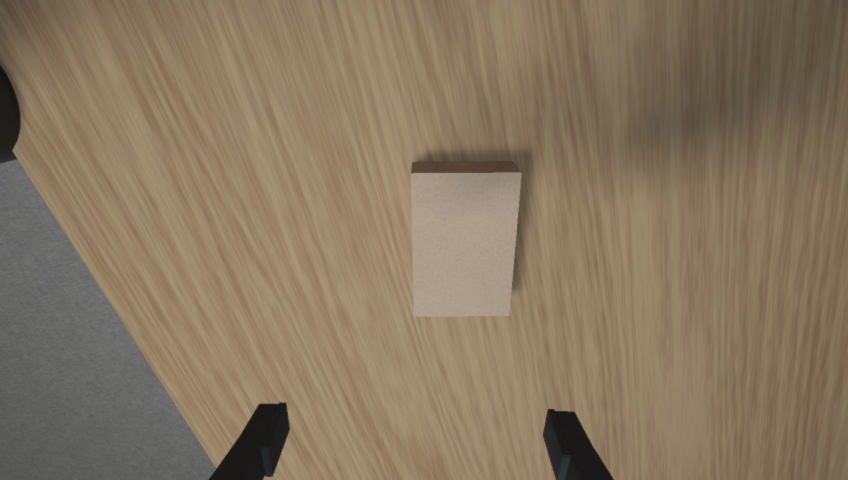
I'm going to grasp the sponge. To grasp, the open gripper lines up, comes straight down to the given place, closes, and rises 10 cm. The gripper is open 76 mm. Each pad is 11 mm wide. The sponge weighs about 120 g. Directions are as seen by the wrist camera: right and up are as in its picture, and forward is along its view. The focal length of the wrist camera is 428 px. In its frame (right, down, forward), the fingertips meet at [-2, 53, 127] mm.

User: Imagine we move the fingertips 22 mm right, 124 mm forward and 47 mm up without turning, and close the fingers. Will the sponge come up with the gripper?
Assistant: No

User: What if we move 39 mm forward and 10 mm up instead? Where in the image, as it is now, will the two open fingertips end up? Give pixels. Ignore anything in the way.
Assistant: [320, 347] and [516, 352]

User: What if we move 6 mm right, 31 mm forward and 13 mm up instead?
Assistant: [331, 345] and [536, 350]
